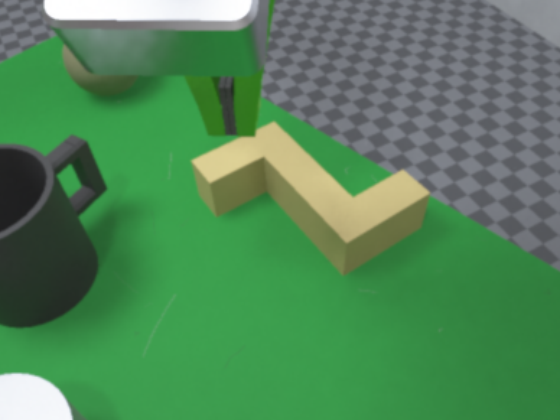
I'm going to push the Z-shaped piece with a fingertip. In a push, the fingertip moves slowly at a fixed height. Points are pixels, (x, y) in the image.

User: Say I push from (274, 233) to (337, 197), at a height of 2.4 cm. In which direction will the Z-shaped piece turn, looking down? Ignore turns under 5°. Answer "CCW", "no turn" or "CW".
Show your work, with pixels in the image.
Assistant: In the image, it goes mostly right.
The center of mass is at (306, 194). Projected to the push's height, it's at (306, 186).
The push's line passes below the center of mass.
Pushing right, below the center of mass, turns it counterclockwise.
Answer: CCW
